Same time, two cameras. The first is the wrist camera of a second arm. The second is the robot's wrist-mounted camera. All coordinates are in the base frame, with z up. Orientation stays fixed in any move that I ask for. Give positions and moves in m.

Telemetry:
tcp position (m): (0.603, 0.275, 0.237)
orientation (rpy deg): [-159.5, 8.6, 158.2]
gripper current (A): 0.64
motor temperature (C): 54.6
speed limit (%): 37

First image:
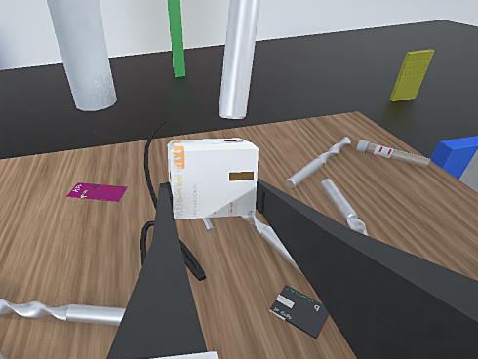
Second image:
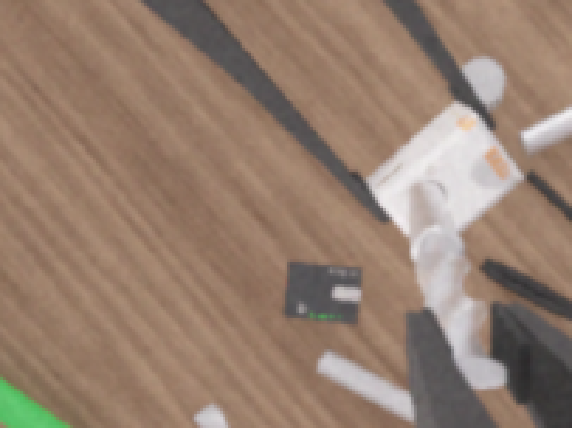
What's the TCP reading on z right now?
0.237

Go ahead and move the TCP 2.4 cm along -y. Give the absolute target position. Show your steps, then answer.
Now at (0.603, 0.275, 0.237)
Move by (0.000, -0.024, 0.000)
x: 0.603 + 0.000 = 0.603
y: 0.275 - 0.024 = 0.251
z: 0.237 + 0.000 = 0.237
So: (0.603, 0.251, 0.237)

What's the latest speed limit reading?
37%
